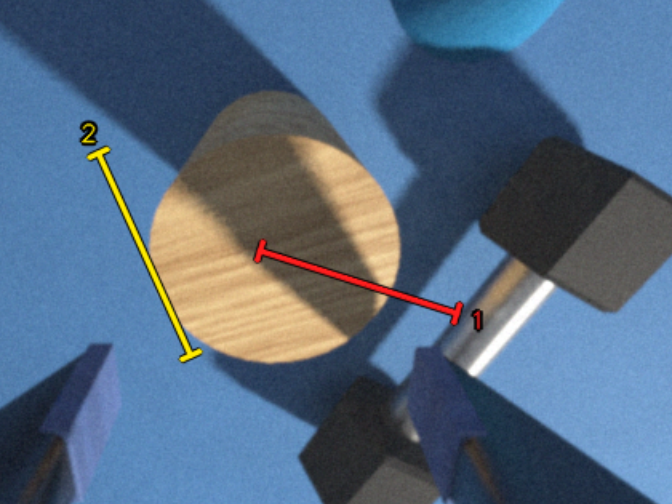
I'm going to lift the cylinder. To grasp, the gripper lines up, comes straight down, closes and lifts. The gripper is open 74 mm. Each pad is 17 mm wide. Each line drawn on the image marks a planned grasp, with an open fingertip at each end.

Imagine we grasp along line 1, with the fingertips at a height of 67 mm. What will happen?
A finger hits the cylinder on the way in.
